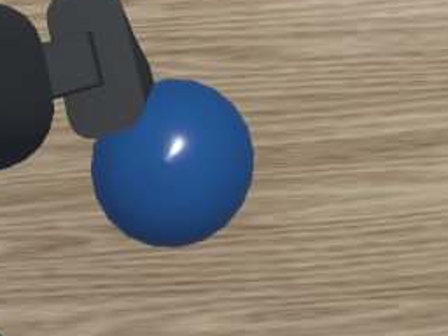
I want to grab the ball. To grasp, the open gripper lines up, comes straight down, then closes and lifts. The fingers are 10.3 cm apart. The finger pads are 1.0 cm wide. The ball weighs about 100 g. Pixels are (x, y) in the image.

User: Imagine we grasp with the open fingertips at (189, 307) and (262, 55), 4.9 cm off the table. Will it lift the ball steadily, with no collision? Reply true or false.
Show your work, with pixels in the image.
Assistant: Way in: clear.
The fingers overlap it by 1.4 cm from their tips.
They meet a corner or a slope.
That's too steep for friction to hold.
Answer: false
